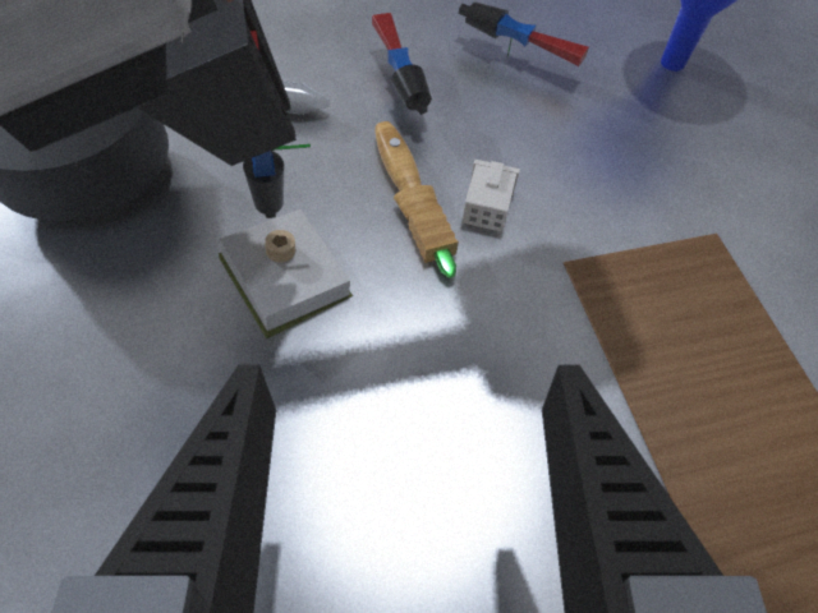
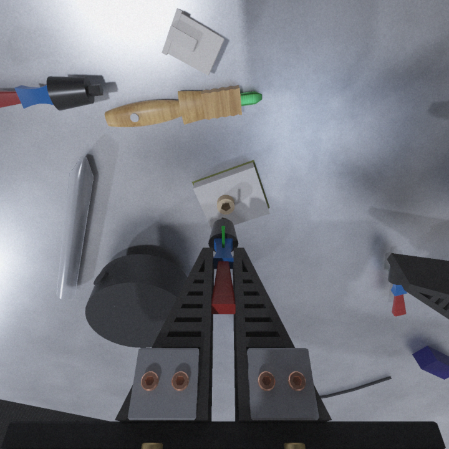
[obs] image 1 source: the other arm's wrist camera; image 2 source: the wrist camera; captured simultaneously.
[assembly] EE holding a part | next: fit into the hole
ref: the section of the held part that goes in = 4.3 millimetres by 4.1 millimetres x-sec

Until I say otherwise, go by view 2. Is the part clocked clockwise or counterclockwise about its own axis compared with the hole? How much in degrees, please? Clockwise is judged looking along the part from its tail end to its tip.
Unclear from this view: somewhere between 35° clockwise and 7° clockwise. A closer look or another angle would help.

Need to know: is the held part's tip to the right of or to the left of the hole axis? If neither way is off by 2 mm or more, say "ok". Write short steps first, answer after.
Tip at [223, 220], hole at [225, 206]
Gap along the axis ≈ 10.8 mm
Pushed straight in, it lands at [223, 210]
Its miss has a component of 2.8 px left
Scale that way ≈ 1.95 px/mm
Offset = 2.8 / 1.95 = 1.4 mm
So: ok

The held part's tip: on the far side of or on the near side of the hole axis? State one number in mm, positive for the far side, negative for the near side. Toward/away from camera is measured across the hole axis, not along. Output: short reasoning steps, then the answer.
View 2: tip at [223, 220], hole at [225, 206]
View 1: tip at [270, 213], hole at [280, 240]
Let g be the gap along the axis, d the offset away from view 2's camera, and s the offset to the right in view 2
s ≈ -1.4 mm
In view 2 it looks 6.7 mm out along the axis: 0.46 g + 0.89 d + 0.01 s = 6.7
In view 1 it looks 7.9 mm out along the axis: 0.64 g - 0.05 d - 0.76 s = 7.9
Solving: g = 10.8 mm, d = 1.9 mm
So: 1.9

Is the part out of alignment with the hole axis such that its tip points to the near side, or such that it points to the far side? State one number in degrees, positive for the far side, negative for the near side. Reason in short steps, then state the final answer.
Tip at [223, 220]
50 mm back along its center line: [223, 298]
If it were straight, that would be at [225, 295]
The difference has a component of 3.2 px to the far side
At about 2.19 px/mm, that's 3.2 / 2.19 = 1.5 mm
Its tail end leans asin(1.5 / 50) = 2° that way, so its tip points to the near side
So: -2
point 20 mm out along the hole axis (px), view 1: [276, 194]
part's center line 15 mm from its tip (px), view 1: [265, 175]
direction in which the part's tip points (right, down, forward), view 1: [-0.08, 0.56, 0.82]
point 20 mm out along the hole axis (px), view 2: [226, 227]
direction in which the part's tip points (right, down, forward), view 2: [0.00, -0.52, 0.85]
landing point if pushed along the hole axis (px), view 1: [272, 238]
